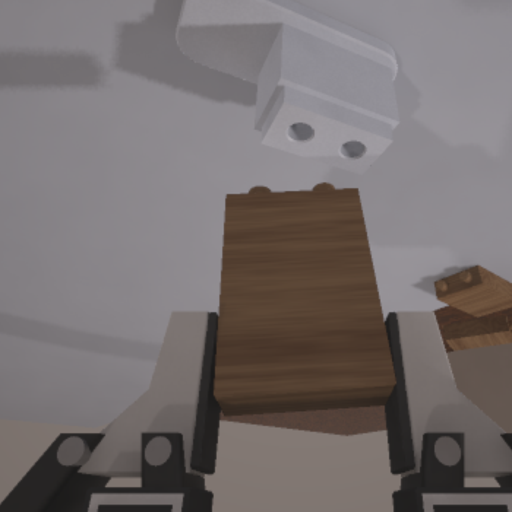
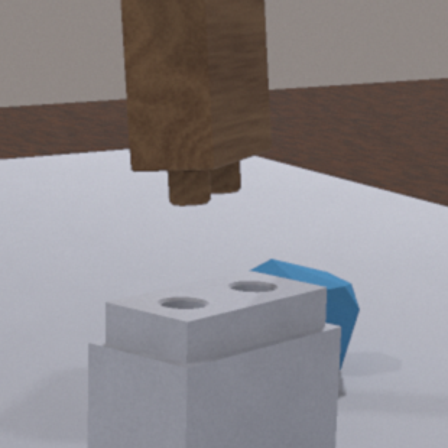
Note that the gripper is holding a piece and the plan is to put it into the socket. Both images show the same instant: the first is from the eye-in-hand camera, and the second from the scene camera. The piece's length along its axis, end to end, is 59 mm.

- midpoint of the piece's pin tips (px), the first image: (291, 190)
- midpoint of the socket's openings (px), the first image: (326, 142)
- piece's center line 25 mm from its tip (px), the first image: (296, 263)
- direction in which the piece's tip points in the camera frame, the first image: [-0.06, -0.78, 0.63]
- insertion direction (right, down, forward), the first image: [0.00, -0.84, 0.55]
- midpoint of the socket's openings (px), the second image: (218, 294)
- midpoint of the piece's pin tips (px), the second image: (206, 198)
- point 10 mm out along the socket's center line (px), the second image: (220, 237)
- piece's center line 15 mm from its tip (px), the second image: (201, 106)
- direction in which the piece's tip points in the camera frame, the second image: [0.05, 0.98, 0.20]
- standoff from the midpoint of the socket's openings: 19 mm
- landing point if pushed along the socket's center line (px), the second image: (203, 308)
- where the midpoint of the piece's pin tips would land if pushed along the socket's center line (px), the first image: (292, 143)
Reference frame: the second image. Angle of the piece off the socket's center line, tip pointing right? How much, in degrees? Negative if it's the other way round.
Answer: +5
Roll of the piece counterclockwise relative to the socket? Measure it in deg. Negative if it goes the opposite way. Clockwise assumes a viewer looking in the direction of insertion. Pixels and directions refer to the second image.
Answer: +25
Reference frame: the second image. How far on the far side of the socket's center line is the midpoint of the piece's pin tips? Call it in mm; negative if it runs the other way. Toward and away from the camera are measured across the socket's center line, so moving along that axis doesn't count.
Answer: -10
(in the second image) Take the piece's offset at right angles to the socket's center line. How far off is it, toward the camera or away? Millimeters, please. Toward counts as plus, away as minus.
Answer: +10 mm
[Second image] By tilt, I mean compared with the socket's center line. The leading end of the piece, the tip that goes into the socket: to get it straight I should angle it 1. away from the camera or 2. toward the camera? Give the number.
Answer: 1
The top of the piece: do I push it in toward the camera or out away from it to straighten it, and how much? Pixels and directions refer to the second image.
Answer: In toward the camera, 5 degrees
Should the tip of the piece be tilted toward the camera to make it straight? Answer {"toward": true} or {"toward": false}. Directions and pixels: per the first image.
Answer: {"toward": true}
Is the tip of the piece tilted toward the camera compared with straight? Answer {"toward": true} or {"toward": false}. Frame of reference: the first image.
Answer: {"toward": false}
